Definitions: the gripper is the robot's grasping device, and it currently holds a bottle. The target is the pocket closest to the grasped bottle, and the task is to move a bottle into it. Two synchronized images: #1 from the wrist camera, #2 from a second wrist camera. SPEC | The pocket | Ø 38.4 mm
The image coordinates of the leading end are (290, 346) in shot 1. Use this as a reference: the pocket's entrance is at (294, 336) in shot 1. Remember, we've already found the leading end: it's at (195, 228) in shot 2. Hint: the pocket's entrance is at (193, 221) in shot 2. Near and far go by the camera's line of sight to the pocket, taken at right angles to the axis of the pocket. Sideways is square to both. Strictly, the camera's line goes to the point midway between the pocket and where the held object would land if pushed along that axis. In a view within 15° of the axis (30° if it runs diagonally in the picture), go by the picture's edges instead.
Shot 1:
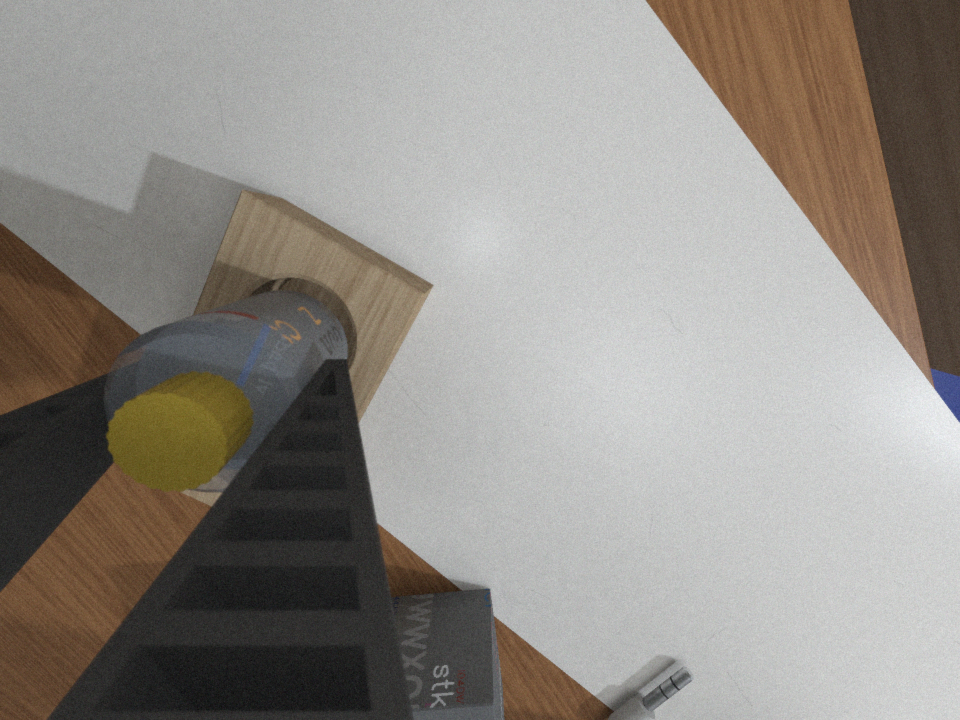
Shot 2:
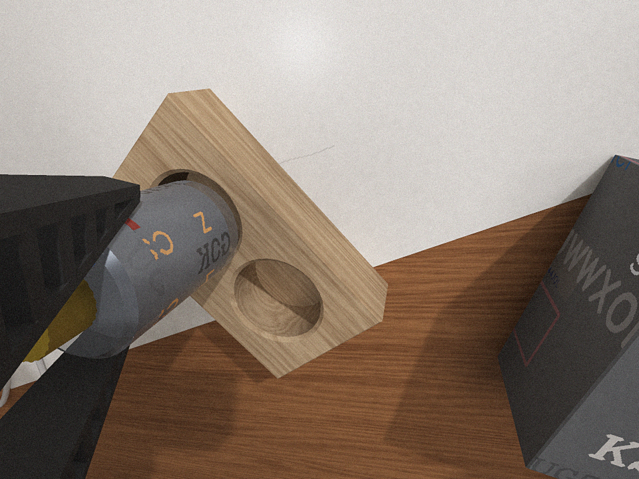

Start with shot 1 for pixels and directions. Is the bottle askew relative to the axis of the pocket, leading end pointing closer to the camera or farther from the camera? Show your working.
Leading end at (290, 346)
50 mm back along its center line: (221, 401)
If it were straight, that would be at (188, 403)
The difference has a component of 26.2 px closer to the camera
At about 4.26 px/mm, that's 26.2 / 4.26 = 6.2 mm
Its back end leans asin(6.2 / 50) = 7° that way, so its leading end points farther from the camera
Final answer: Farther
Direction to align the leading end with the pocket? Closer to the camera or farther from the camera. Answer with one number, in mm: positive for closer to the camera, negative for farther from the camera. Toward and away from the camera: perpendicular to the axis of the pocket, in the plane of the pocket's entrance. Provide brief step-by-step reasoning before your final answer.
Shot 1: leading end at (290, 346), pocket at (294, 336)
Shot 2: leading end at (195, 228), pocket at (193, 221)
Let g be the gap along the axis, d the offset away from shot 1's camera, and s the offset downward in shot 1
s ≈ 2.2 mm
In shot 1 it looks 2.8 mm out along the axis: 0.45 g + 0.89 d - 0.01 s = 2.8
In shot 2 it looks 0.9 mm out along the axis: 0.66 g + 0.29 d - 0.69 s = 0.9
Solving: g = 2.9 mm, d = 1.7 mm
Final answer: 1.7
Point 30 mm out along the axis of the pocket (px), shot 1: (246, 361)
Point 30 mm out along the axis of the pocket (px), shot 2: (140, 257)
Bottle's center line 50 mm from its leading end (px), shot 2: (89, 283)
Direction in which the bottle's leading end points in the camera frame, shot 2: [0.22, -0.32, 0.92]
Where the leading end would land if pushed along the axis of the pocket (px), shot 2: (199, 225)
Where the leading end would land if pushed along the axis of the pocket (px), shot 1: (294, 344)
